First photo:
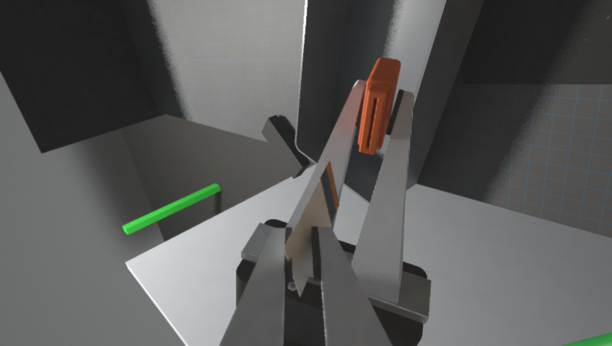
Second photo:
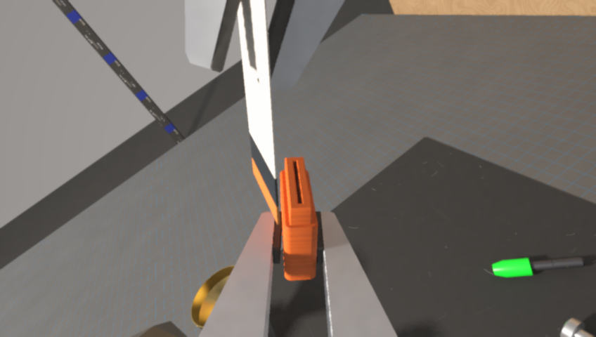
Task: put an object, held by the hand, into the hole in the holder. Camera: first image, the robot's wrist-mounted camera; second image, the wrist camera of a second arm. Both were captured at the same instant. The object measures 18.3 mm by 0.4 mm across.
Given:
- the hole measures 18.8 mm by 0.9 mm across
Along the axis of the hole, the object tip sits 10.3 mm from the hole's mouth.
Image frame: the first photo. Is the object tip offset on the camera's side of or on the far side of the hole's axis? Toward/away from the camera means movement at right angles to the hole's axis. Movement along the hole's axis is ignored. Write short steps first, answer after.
The first photo: tip at (334, 183), hole at (371, 124)
The second photo: tip at (265, 195), hole at (297, 180)
Let g be the gap along the axis, d the offset away from the first photo's camera, and s the offset to the right in the first photo
s ≈ -4.0 mm
In the first photo it looks 22.6 mm out along the axis: 0.53 g + 0.85 d + 0.03 s = 22.6
In the second photo it looks -3.2 mm out along the axis: 0.81 g - 0.58 d - 0.07 s = -3.2
Solving: g = 10.3 mm, d = 20.3 mm
So: Far side

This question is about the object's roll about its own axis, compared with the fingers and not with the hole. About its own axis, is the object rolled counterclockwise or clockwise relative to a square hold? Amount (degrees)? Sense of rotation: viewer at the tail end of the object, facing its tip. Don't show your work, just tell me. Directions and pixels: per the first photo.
12° counterclockwise

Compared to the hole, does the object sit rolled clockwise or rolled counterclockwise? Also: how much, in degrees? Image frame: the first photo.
15° counterclockwise

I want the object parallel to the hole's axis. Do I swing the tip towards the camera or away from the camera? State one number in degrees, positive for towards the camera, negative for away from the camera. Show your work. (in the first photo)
Tip at (334, 183)
30 mm back along its center line: (304, 248)
If it were straight, that would be at (306, 250)
The difference has a component of 1.2 px towards the camera
At about 2.21 px/mm, that's 1.2 / 2.21 = 0.5 mm
Its tail end leans asin(0.5 / 30) = 1° that way, so its tip points away from the camera
So: +1

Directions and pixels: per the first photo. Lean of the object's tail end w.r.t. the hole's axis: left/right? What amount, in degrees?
1° left
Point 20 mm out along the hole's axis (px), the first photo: (358, 160)
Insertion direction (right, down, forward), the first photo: [0.32, -0.60, 0.74]
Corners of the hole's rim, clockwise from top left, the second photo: (293, 160), (296, 160), (302, 202), (298, 203)
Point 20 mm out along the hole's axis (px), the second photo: (297, 109)
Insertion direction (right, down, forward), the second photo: [0.00, 0.83, 0.56]
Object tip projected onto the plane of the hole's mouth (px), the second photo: (267, 233)
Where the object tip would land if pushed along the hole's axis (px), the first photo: (342, 166)

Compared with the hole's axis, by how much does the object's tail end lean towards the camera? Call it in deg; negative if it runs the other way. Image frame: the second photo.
-1

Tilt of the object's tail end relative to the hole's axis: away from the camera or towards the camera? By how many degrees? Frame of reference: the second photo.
1° away
